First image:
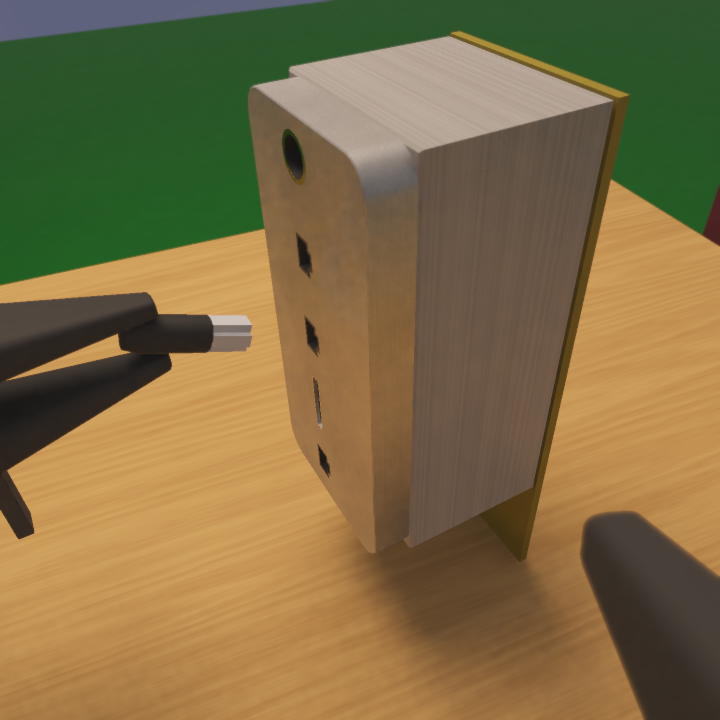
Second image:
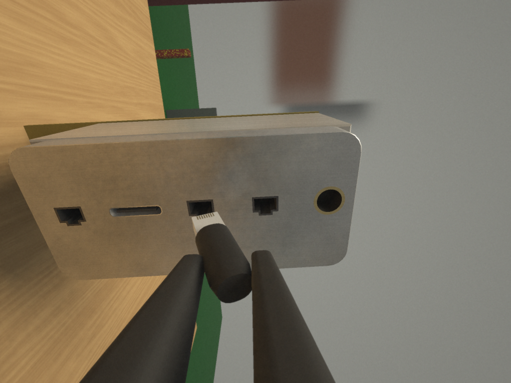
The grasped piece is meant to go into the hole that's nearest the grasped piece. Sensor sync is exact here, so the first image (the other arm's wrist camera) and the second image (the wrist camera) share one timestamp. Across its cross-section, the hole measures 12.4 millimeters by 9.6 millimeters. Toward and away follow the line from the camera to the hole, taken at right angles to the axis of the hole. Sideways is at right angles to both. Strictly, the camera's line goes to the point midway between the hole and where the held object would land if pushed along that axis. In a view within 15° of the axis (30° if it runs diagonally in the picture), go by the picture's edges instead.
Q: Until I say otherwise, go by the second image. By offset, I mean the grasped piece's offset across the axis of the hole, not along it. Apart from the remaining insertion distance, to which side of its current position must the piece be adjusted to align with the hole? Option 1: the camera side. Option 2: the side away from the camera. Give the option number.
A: 2
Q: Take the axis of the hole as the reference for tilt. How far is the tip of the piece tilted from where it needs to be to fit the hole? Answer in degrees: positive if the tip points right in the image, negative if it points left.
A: -18°
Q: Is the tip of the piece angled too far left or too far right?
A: Too far left
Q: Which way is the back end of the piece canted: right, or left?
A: It's canted right.
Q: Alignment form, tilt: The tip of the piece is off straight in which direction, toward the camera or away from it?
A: The tip is off straight by 10° away from the camera.
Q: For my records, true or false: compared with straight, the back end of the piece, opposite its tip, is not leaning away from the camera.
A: True
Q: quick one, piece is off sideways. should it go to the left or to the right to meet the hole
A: to the left
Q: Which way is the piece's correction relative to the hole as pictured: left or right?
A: Left
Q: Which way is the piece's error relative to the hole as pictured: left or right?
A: Right
